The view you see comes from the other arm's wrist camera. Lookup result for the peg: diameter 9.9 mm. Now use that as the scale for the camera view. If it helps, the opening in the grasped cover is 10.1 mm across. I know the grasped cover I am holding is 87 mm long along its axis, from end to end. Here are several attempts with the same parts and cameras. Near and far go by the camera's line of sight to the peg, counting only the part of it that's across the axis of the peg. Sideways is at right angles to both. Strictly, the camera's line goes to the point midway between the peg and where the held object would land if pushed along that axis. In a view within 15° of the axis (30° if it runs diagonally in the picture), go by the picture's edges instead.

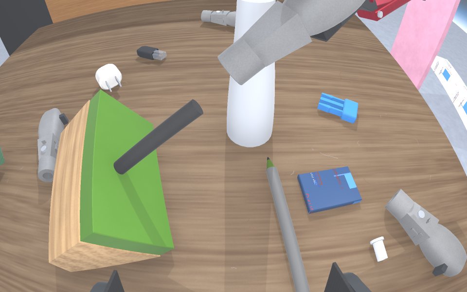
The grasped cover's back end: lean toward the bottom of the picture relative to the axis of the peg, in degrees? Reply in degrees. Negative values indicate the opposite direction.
-4

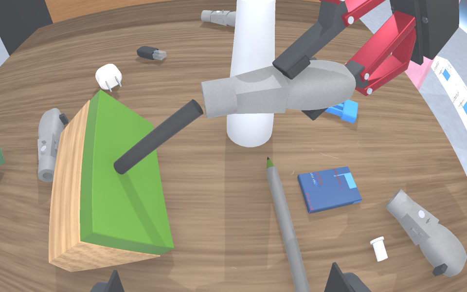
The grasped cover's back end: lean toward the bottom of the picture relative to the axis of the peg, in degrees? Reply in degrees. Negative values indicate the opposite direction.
26
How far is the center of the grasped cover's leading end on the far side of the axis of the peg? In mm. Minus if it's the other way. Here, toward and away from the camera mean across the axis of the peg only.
-1
